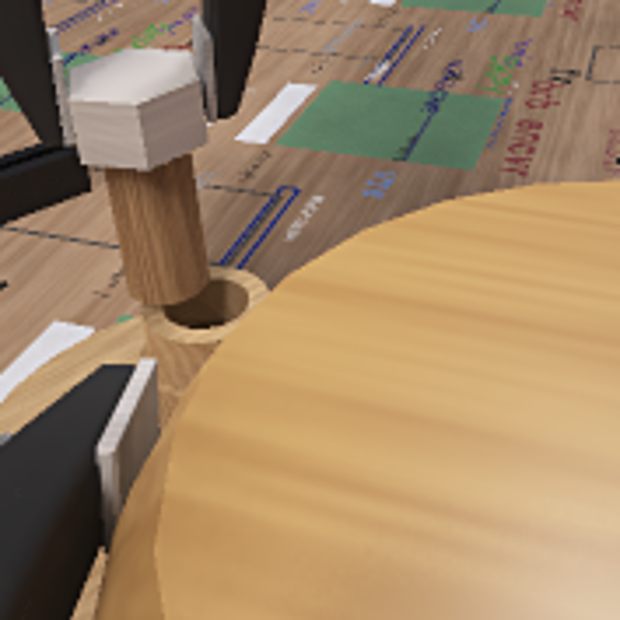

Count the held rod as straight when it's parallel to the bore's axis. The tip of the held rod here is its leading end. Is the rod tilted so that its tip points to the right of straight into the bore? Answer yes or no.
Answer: yes
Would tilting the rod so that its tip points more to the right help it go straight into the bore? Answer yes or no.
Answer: no
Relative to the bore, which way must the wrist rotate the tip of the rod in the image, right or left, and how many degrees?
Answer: Left, 2 degrees
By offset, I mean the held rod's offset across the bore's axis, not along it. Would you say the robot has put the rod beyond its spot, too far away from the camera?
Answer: Yes
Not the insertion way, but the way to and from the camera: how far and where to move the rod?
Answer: 5 mm closer to the camera
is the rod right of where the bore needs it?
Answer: no
